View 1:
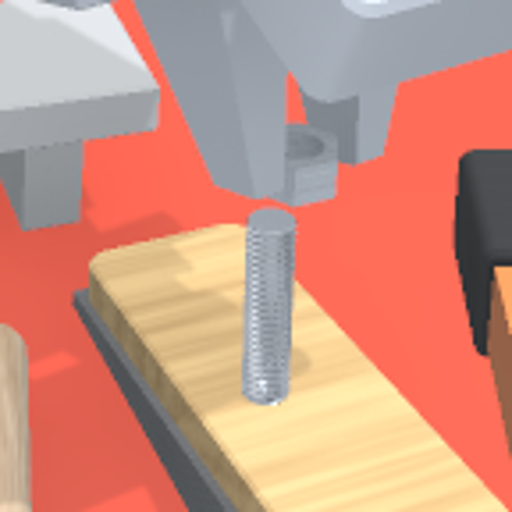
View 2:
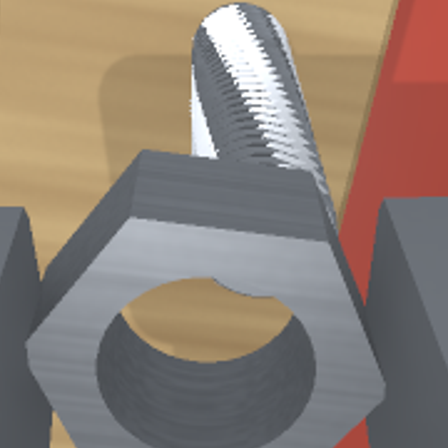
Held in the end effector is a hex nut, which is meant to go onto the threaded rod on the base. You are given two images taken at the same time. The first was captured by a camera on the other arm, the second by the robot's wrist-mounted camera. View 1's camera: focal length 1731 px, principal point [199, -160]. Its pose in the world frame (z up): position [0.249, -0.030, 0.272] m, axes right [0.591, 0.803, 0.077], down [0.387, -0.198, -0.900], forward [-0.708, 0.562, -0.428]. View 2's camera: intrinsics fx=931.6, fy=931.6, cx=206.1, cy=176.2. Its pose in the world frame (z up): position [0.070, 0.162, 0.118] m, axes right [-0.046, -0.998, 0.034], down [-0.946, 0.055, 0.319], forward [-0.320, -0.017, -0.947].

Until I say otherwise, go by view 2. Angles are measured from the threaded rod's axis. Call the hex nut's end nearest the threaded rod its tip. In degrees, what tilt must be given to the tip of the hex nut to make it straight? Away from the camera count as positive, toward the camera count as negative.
-2°
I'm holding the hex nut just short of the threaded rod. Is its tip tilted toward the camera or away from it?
Away from the camera.
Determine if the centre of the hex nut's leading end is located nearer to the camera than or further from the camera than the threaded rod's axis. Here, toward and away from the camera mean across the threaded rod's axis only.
nearer
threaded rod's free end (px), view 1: [271, 219]
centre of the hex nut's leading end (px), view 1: [293, 183]
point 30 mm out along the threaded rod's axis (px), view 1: [276, 80]
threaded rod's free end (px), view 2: [265, 238]
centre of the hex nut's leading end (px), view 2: [207, 283]
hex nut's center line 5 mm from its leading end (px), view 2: [206, 332]
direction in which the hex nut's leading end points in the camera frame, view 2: [0.01, -0.41, 0.91]
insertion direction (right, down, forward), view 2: [-0.01, -0.44, 0.90]
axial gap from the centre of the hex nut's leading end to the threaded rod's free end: 7.5 mm
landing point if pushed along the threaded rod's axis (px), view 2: [205, 220]
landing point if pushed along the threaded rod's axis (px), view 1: [291, 217]
